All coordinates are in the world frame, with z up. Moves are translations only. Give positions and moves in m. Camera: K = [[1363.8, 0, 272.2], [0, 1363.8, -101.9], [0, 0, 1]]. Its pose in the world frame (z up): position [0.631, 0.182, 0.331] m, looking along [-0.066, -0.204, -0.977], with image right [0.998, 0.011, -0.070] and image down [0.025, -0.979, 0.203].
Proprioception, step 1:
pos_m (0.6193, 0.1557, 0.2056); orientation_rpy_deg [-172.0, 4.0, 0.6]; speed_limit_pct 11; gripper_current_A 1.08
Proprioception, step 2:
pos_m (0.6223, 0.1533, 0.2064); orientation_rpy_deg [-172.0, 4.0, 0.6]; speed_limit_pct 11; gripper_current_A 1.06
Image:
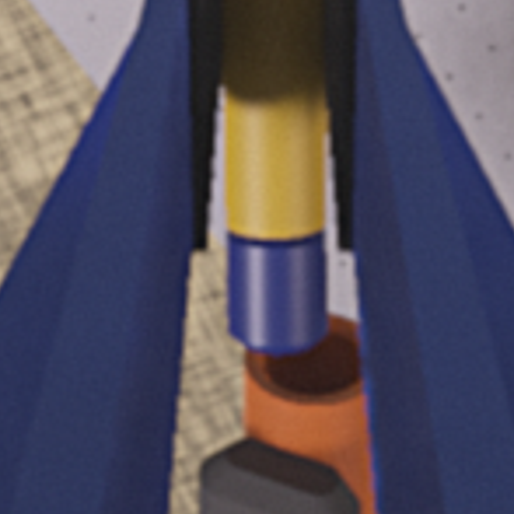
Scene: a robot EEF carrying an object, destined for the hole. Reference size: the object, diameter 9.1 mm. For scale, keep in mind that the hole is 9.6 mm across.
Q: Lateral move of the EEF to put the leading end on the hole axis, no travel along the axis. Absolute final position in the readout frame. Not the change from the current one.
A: (0.6254, 0.1540, 0.2018)
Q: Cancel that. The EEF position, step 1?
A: (0.6193, 0.1557, 0.2056)
